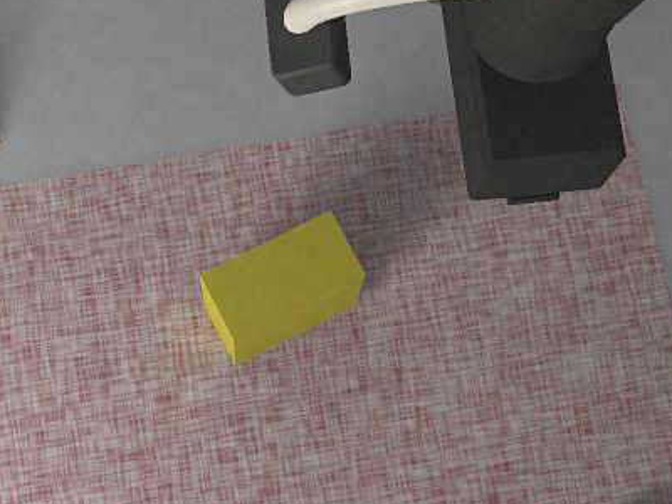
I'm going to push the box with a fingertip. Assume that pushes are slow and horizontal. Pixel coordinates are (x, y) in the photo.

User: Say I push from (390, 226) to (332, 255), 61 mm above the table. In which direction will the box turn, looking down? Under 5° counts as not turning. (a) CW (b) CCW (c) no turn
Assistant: c
